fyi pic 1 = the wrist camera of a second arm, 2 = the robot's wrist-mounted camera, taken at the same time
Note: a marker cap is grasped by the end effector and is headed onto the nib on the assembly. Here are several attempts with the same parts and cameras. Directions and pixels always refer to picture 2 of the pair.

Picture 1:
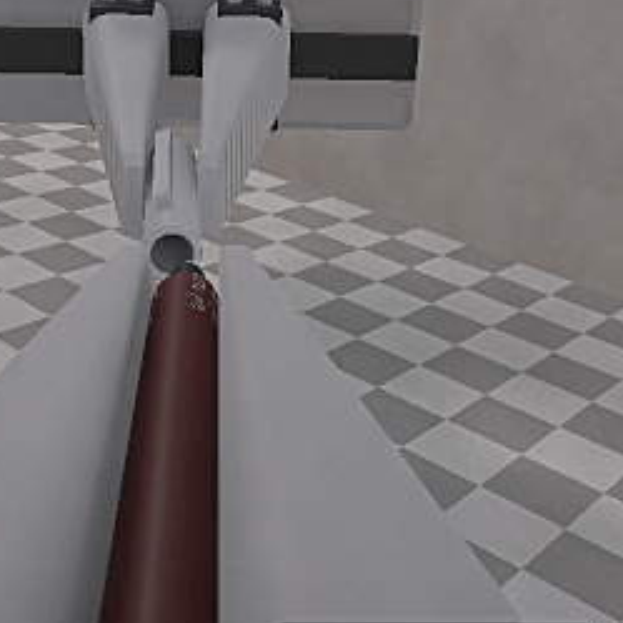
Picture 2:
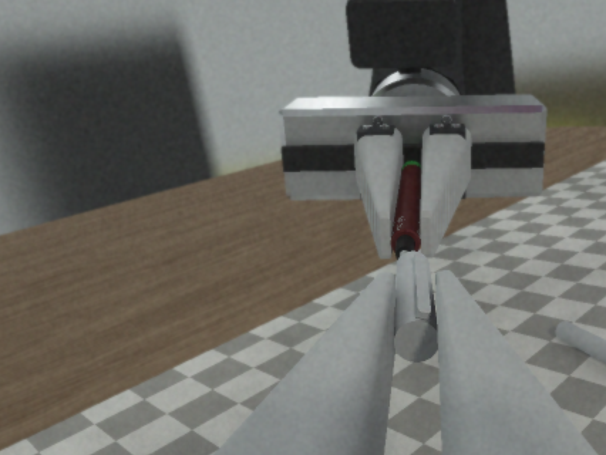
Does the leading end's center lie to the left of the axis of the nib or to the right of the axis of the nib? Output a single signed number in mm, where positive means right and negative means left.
2.8
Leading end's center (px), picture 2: [412, 266]
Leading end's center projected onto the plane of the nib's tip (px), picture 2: [413, 261]

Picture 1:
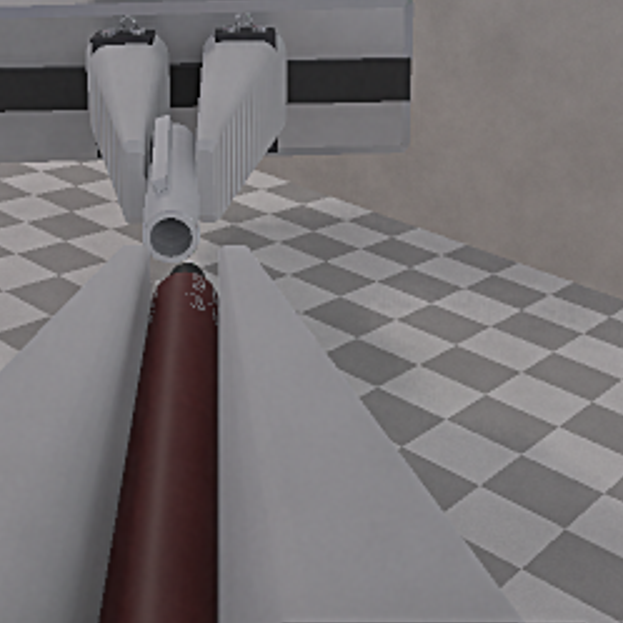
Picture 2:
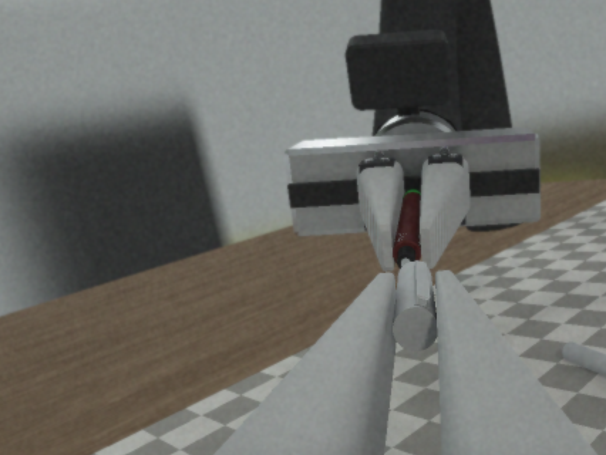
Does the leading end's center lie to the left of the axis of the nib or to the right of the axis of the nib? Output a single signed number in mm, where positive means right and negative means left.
3.2
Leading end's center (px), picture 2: [414, 277]
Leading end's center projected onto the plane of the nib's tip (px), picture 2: [415, 265]
